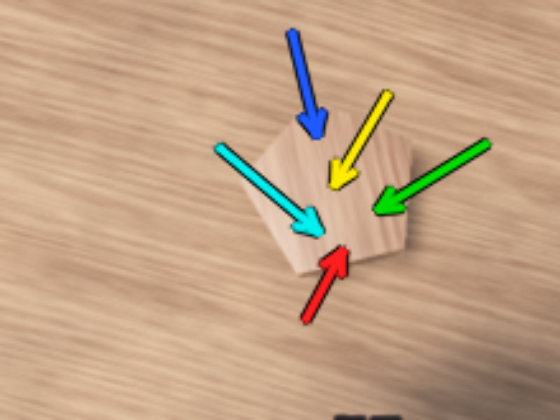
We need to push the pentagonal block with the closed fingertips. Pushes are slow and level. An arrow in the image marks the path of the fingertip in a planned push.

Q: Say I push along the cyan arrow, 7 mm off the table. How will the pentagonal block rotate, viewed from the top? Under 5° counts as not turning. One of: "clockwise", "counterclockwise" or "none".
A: counterclockwise
